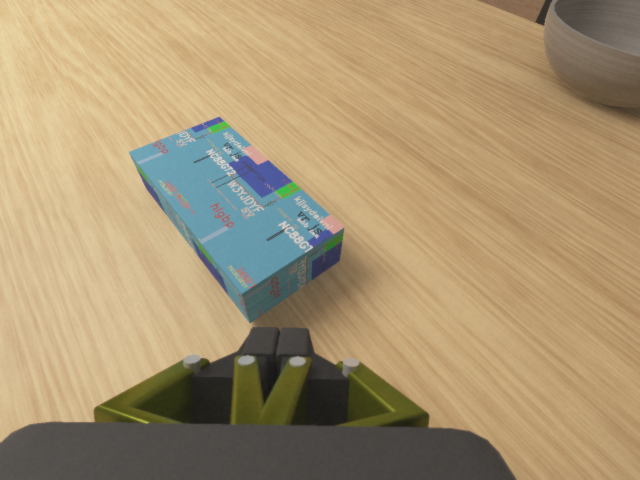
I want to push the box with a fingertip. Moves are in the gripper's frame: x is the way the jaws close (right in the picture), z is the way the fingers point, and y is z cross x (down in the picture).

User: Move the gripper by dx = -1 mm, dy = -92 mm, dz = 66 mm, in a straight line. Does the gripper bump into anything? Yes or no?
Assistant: Yes
